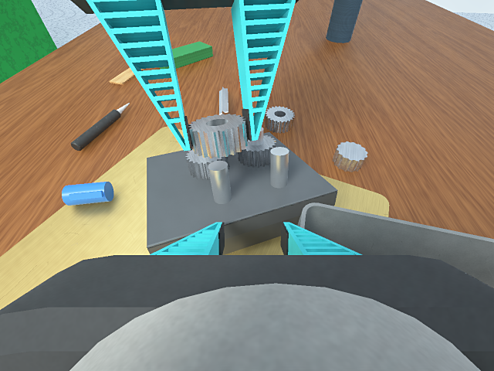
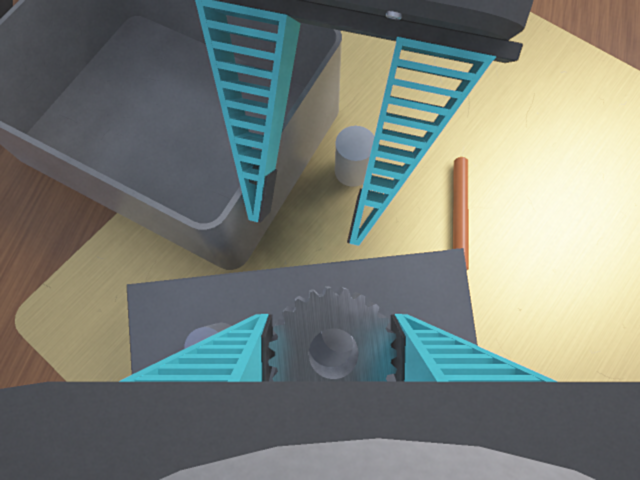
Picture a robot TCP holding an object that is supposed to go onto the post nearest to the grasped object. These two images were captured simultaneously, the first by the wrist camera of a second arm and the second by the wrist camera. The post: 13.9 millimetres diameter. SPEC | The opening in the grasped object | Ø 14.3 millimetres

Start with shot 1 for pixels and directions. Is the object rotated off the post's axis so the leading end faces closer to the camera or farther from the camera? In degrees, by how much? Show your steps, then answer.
If it were straight, the object would be seen about 65° from end-on
It's seen about 68° from end-on
Its back end leans 68 - 65 = 3° farther from the camera, so its leading end points closer to the camera
Final answer: 3° closer
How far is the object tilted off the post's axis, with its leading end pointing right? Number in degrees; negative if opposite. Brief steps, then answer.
Leading end at (220, 146)
10 mm back along its center line: (218, 131)
If it were straight, that would be at (218, 132)
The difference has a component of 0.3 px left
At about 1.52 px/mm, that's 0.3 / 1.52 = 0.2 mm
Its back end leans asin(0.2 / 10) = 1° that way, so its leading end points right
Final answer: 1
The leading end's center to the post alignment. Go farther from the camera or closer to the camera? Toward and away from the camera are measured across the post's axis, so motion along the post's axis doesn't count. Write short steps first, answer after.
Leading end at (220, 146), post at (217, 165)
Gap along the axis ≈ 12.9 mm
Pushed straight on, it lands at (223, 162)
Its miss has a component of 2.4 px farther from the camera
Scale that way ≈ 0.7 px/mm
Offset = 2.4 / 0.7 = 3.4 mm
Final answer: Closer
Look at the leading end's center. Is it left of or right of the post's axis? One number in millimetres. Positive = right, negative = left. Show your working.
Leading end at (220, 146), post at (217, 165)
Gap along the axis ≈ 12.9 mm
Pushed straight on, it lands at (223, 162)
Its miss has a component of 5.8 px right
Scale that way ≈ 1.42 px/mm
Offset = 5.8 / 1.42 = 4.1 mm
Final answer: 4.1
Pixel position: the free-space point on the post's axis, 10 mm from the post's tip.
(215, 152)
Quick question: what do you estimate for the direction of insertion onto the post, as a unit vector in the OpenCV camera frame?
[0.06, 0.81, 0.58]
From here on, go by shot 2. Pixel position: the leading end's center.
(330, 344)
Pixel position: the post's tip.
(341, 332)
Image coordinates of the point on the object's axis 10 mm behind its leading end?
(332, 349)
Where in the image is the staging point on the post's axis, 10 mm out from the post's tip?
(343, 334)
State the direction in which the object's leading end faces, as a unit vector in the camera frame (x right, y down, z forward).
[-0.03, 0.07, 1.00]
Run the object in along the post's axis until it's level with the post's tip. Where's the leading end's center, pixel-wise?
(329, 340)
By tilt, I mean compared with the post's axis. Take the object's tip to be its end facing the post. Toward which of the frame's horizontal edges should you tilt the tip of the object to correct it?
Toward the bottom edge
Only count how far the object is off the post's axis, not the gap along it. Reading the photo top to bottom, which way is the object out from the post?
Toward the bottom
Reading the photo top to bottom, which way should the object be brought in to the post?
Toward the top
